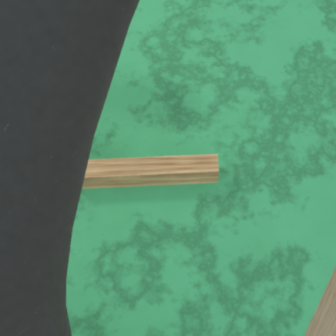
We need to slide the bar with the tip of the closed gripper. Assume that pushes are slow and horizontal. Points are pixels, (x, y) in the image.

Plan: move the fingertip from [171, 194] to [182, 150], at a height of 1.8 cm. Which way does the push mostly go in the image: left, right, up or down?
up

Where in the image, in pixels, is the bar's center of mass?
[147, 171]

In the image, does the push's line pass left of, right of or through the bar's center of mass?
Right of it

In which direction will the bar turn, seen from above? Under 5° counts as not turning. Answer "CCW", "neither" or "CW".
CCW
